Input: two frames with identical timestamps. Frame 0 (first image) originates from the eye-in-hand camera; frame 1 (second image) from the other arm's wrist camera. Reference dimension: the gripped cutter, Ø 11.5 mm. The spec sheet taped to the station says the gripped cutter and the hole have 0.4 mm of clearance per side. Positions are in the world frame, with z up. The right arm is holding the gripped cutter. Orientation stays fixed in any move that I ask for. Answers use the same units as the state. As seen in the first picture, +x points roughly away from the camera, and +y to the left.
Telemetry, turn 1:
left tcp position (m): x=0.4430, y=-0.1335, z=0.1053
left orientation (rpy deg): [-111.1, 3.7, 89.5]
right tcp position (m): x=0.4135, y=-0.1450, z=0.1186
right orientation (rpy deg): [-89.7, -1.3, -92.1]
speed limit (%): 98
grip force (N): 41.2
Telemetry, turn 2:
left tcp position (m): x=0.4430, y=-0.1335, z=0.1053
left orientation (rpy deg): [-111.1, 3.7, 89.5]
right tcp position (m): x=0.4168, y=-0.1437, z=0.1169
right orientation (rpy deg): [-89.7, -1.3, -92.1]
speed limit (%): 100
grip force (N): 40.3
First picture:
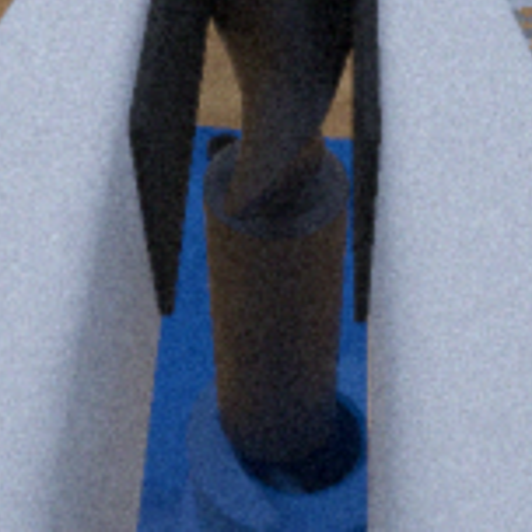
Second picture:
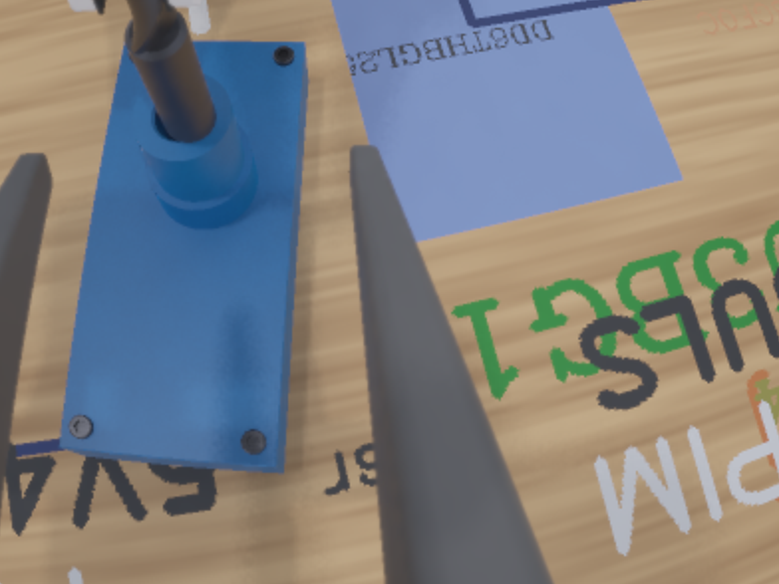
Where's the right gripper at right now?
x=0.4168, y=-0.1437, z=0.1169
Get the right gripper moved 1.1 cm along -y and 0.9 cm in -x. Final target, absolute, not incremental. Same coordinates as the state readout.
x=0.4078, y=-0.1547, z=0.1169
